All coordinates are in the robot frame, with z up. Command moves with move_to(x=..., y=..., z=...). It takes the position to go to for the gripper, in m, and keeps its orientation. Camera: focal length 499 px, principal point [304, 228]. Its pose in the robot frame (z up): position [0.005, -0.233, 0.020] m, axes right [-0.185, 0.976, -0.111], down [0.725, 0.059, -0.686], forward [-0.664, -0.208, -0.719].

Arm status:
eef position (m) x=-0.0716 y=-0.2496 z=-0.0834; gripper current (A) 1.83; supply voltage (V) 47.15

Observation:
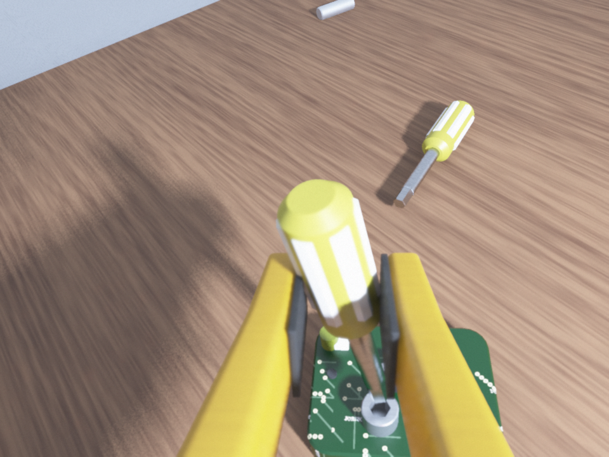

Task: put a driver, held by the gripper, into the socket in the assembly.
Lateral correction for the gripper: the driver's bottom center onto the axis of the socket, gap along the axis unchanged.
move_to(x=-0.0702, y=-0.2495, z=-0.0834)
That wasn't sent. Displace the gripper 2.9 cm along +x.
move_to(x=-0.0426, y=-0.2496, z=-0.0834)
